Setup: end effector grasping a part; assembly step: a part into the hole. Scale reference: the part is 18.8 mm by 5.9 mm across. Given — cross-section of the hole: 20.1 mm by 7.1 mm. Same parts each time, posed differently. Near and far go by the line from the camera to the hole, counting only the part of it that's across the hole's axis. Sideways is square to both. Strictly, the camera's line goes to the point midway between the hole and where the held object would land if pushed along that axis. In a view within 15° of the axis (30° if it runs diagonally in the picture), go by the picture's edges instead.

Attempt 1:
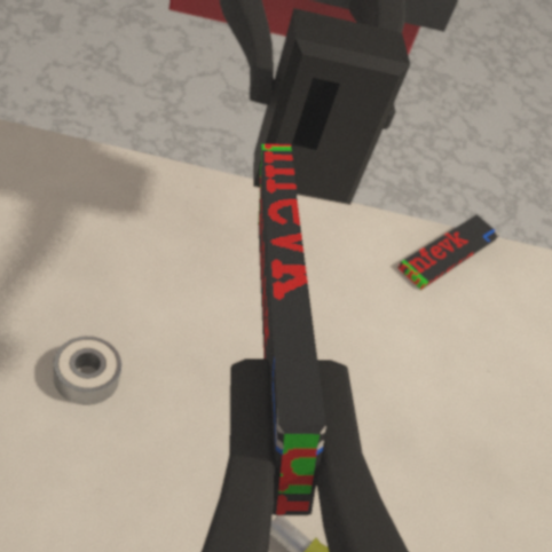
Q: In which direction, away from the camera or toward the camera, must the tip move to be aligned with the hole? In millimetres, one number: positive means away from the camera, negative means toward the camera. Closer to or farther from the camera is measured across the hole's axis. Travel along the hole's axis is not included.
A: 9

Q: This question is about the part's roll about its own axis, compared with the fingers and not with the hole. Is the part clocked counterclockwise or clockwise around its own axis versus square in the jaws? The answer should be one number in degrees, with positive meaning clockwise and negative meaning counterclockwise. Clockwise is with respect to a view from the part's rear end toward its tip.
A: 0

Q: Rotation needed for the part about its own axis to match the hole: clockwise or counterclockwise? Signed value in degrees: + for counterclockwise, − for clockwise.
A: -11

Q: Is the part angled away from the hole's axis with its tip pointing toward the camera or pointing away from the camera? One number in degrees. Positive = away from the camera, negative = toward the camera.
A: 8
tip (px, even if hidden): (273, 183)
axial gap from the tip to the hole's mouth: 39 mm

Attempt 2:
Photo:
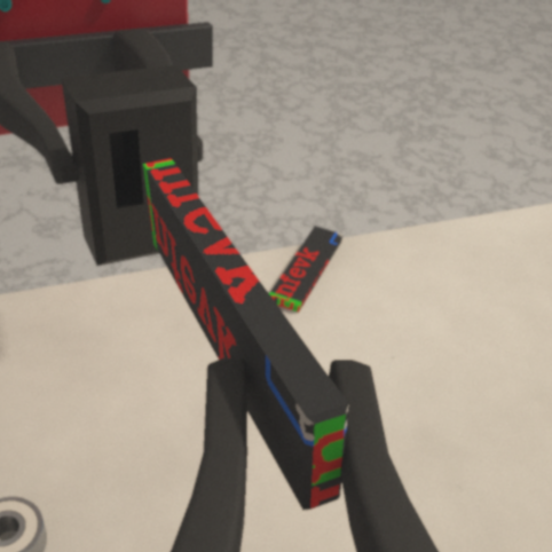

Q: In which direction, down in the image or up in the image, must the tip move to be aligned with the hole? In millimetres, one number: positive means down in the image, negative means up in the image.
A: 6

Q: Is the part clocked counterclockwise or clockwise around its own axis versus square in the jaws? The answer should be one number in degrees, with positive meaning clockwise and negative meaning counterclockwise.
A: -4

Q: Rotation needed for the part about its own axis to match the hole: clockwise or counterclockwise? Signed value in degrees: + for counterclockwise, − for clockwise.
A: -3

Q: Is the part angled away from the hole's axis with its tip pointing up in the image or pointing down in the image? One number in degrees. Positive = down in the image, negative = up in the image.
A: 1
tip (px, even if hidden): (161, 201)
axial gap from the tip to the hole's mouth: 29 mm

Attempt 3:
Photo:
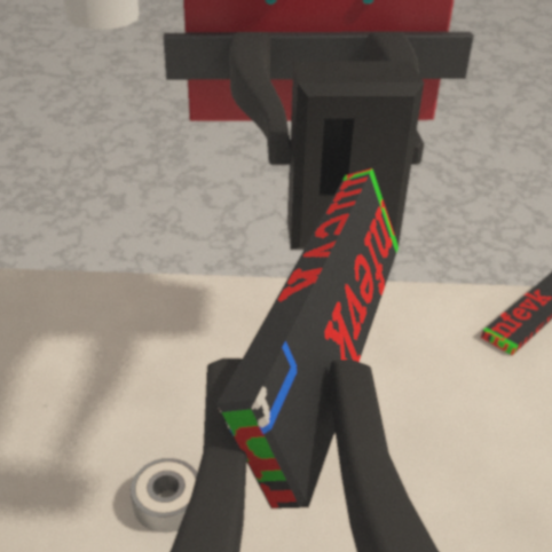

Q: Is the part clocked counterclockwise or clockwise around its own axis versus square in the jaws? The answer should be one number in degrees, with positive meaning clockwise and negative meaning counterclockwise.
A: -26

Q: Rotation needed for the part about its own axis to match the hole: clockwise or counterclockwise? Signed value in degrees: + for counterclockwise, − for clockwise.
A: -24

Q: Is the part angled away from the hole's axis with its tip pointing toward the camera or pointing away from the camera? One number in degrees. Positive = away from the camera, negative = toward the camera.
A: 9
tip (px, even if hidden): (373, 210)
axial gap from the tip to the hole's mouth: 27 mm

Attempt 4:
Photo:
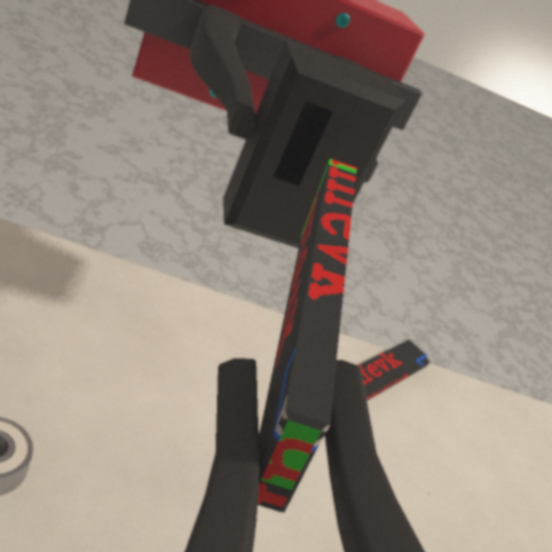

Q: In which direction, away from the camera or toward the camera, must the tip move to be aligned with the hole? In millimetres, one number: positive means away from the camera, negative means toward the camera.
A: -4

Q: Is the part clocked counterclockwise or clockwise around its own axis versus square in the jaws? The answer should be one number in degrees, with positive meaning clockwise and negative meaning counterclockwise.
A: 14

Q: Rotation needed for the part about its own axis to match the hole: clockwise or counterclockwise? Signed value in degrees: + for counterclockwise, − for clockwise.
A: -6
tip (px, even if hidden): (328, 200)
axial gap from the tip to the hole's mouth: 24 mm
